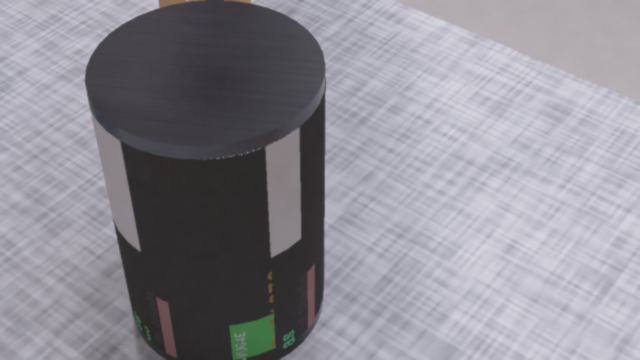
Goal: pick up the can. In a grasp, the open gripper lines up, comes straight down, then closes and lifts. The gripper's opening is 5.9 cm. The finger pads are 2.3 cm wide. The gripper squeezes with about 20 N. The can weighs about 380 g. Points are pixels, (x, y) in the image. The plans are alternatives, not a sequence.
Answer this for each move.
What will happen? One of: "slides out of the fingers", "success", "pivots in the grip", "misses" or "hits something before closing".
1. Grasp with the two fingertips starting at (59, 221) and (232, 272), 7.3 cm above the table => slides out of the fingers
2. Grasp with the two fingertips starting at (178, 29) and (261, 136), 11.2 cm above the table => misses
